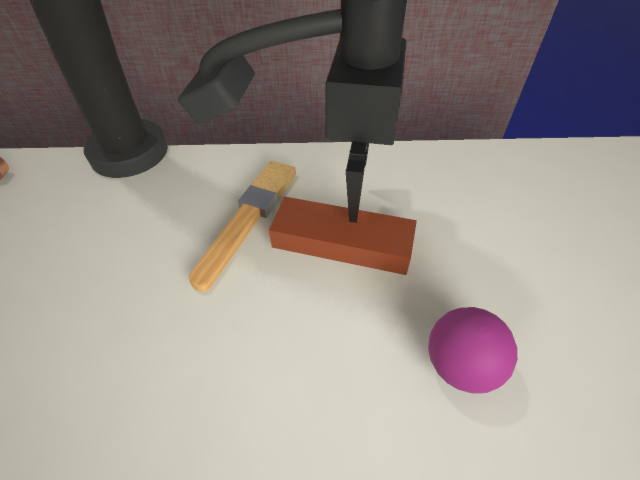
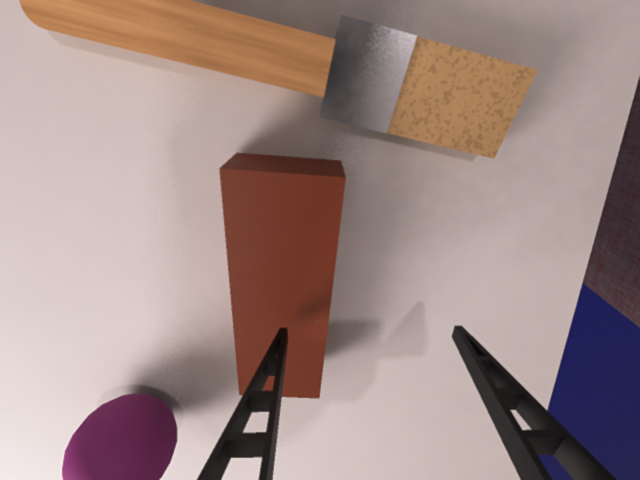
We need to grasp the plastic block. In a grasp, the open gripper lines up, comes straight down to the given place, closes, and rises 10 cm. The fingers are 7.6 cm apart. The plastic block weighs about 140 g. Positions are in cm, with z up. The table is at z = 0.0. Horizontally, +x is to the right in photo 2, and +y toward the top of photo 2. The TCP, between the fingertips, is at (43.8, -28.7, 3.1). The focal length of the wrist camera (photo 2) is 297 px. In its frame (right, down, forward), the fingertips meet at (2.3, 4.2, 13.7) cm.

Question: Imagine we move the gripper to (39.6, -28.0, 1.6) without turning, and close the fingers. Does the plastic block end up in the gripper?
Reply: Yes
